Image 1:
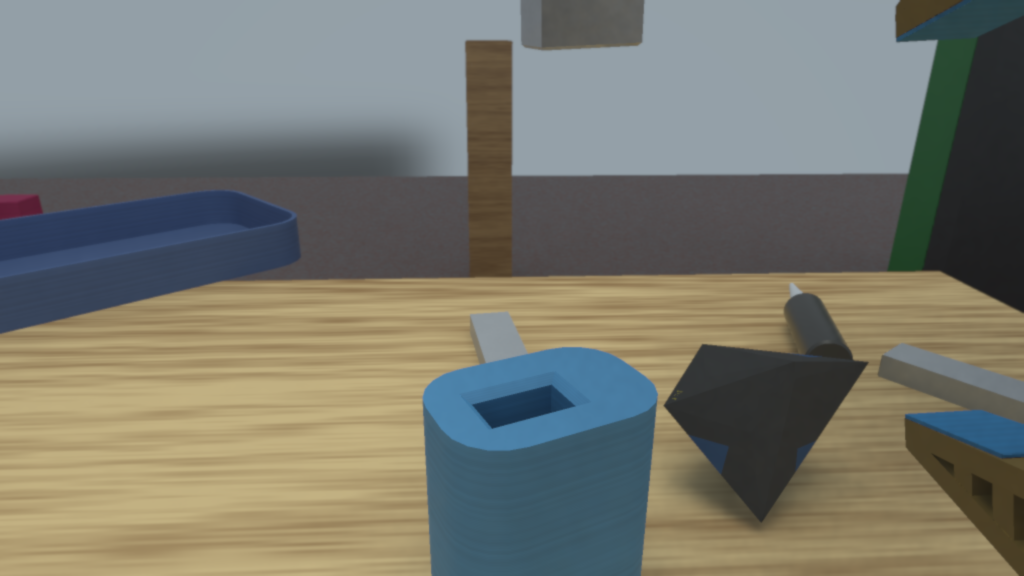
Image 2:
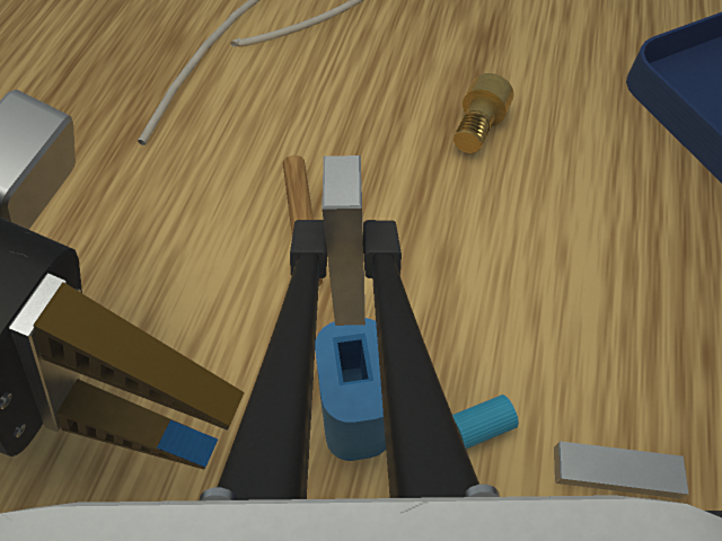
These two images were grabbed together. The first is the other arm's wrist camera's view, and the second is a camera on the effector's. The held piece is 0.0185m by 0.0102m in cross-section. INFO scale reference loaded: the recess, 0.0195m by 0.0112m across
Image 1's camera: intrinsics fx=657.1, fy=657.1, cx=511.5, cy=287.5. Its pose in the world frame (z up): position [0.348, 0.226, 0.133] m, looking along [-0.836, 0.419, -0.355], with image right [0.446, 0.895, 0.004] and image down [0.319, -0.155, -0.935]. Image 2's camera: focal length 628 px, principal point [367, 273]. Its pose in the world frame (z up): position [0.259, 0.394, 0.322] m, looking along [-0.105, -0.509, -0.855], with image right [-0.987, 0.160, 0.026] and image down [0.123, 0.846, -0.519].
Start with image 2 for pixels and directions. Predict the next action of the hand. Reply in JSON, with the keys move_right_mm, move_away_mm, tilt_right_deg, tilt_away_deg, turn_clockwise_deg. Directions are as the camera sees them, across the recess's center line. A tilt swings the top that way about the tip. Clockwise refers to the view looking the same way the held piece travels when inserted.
{"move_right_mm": 1.2, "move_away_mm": 9.2, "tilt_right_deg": 2, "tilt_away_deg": -2, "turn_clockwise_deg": -8}
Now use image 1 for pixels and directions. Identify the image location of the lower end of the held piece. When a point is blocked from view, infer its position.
[580, 46]
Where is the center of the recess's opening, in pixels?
[524, 398]
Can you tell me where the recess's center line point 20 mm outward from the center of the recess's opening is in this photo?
[525, 310]
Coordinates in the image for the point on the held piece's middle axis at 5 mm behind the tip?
[581, 15]
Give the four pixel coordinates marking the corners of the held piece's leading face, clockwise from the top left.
[525, 47], [614, 43], [637, 45], [543, 50]
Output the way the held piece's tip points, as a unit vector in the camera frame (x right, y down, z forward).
[0.03, 0.92, 0.40]
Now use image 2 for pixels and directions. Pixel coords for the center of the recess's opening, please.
[352, 358]
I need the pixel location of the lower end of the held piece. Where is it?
[350, 302]
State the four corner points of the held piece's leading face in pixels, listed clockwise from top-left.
[337, 281], [362, 281], [363, 324], [336, 324]
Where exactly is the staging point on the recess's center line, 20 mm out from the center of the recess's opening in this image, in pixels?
[353, 339]
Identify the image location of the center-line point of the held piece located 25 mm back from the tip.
[347, 261]
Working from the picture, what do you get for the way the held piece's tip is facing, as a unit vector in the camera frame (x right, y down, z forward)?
[0.01, 0.56, 0.83]
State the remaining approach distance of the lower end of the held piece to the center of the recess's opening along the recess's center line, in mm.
69.4 mm
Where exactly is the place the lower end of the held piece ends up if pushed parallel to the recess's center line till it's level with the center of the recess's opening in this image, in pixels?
[349, 378]
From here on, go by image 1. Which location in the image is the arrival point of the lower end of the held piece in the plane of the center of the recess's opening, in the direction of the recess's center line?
[567, 394]
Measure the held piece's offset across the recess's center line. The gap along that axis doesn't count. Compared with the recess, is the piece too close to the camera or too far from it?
Too far
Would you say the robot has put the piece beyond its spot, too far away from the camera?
Yes
